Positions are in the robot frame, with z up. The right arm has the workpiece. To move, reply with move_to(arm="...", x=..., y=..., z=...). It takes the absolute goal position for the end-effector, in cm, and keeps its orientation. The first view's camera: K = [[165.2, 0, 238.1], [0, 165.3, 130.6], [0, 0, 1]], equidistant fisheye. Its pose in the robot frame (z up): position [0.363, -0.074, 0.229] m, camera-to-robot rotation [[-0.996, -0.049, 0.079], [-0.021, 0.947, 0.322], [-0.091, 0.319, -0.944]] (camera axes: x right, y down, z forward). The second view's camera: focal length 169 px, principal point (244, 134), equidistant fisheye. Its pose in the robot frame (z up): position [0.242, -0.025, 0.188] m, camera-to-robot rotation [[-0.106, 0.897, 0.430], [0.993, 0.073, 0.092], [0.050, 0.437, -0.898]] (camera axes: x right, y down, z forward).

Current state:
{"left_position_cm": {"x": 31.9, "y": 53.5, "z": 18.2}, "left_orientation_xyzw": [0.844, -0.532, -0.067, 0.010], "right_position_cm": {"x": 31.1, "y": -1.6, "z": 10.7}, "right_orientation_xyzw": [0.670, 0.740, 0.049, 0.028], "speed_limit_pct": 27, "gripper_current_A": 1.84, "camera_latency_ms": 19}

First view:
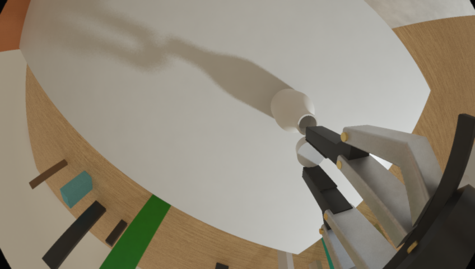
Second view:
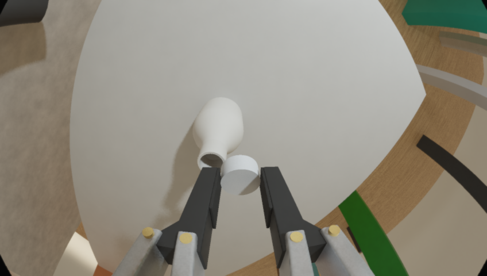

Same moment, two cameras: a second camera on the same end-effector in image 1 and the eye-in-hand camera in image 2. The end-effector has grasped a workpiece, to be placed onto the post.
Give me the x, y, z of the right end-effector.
{"x": 31.1, "y": -1.6, "z": 10.7}
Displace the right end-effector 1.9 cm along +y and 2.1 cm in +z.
move_to(arm="right", x=31.1, y=0.3, z=12.8)
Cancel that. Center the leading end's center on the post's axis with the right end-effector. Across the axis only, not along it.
move_to(arm="right", x=31.3, y=-3.6, z=10.7)
